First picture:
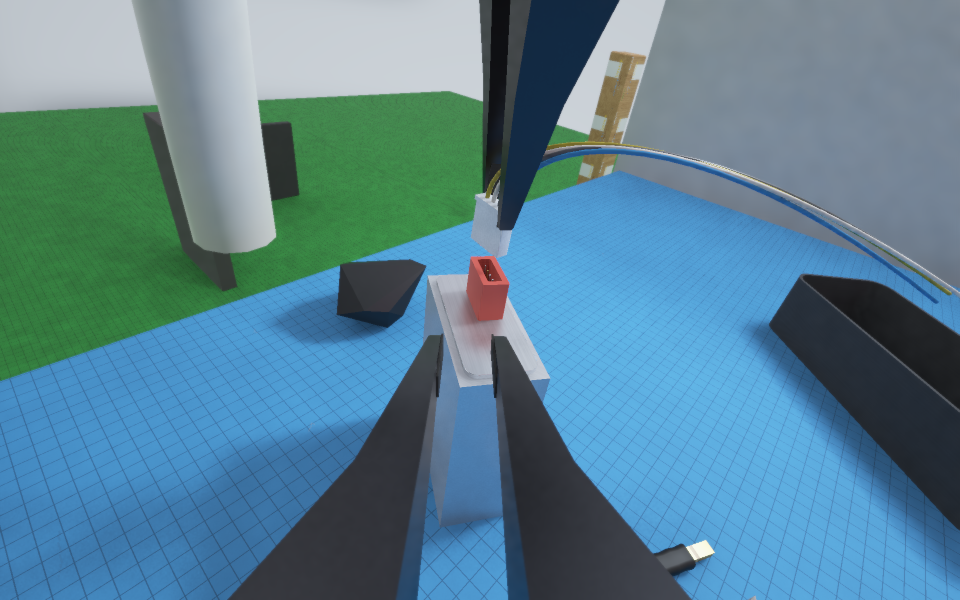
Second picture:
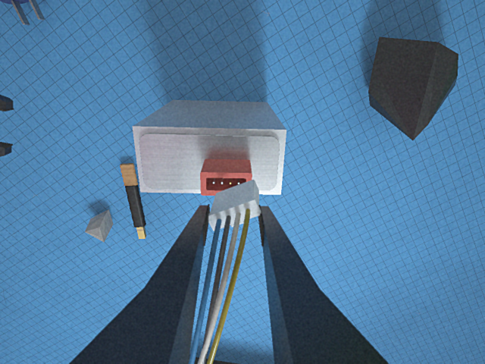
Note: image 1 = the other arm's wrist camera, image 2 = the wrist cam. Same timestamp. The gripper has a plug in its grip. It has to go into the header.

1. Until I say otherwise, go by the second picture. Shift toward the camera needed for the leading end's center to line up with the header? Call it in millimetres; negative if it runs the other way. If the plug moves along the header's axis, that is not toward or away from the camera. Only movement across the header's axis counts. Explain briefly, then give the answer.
The second picture: leading end at [237, 192], header at [226, 184]
The first picture: leading end at [488, 246], header at [489, 269]
Let g be the gap along the axis, d the offset away from the second picture's camera, and s the offset to the right in the second picture
s ≈ 5.6 mm
In the second picture it looks 3.2 mm out along the axis: 0.4 g + 0.91 d - 0.04 s = 3.2
In the first picture it looks 10.8 mm out along the axis: 0.86 g + 0.16 d + 0.48 s = 10.8
Solving: g = 9.5 mm, d = -0.4 mm
Final answer: -0.4
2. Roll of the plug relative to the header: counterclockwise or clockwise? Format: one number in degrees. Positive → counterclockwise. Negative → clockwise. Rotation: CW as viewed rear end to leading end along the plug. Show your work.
Across its leading end, its midline runs from [218, 198] to [256, 185]
Matched to the header, that would run from [216, 191] to [258, 193]
So it's rolled about 25° counterclockwise
Final answer: 25
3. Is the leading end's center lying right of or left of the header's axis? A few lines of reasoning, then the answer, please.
Leading end at [237, 192], header at [226, 184]
Gap along the axis ≈ 9.5 mm
Pushed straight in, it lands at [237, 183]
Its miss has a component of 11.2 px right
Scale that way ≈ 1.99 px/mm
Offset = 11.2 / 1.99 = 5.6 mm
Final answer: right
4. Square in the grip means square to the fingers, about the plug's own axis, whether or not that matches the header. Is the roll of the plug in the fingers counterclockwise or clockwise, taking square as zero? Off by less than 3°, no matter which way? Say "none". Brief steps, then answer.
Across its leading end, its midline runs from [218, 198] to [256, 185]
Square in the fingers, that would run from [216, 191] to [258, 193]
So it's rolled about 25° counterclockwise
Final answer: counterclockwise
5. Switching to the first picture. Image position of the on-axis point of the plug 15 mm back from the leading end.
[493, 218]
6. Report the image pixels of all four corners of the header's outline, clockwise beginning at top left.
[477, 259], [490, 259], [502, 281], [487, 281]
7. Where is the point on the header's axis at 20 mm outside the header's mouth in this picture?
[495, 231]
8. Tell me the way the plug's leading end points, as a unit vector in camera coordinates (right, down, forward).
[-0.15, 0.77, 0.62]
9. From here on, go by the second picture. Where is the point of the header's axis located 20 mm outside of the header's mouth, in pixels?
[224, 202]
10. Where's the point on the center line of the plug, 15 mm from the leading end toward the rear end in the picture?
[234, 207]
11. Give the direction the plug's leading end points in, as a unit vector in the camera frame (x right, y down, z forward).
[0.05, -0.40, 0.92]
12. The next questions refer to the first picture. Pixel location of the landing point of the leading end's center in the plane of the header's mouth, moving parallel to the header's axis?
[485, 263]
